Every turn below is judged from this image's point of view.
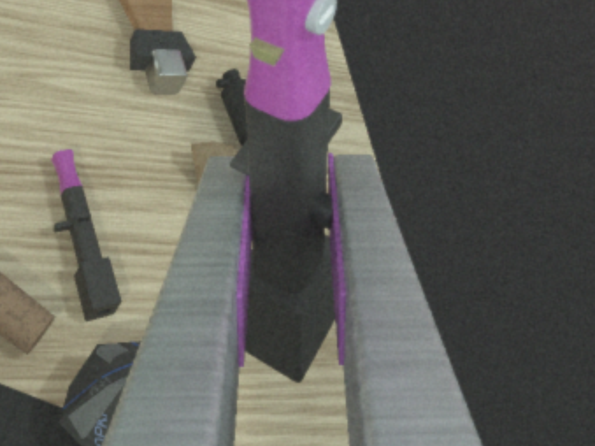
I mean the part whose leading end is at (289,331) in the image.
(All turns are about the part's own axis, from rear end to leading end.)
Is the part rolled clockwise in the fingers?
Yes
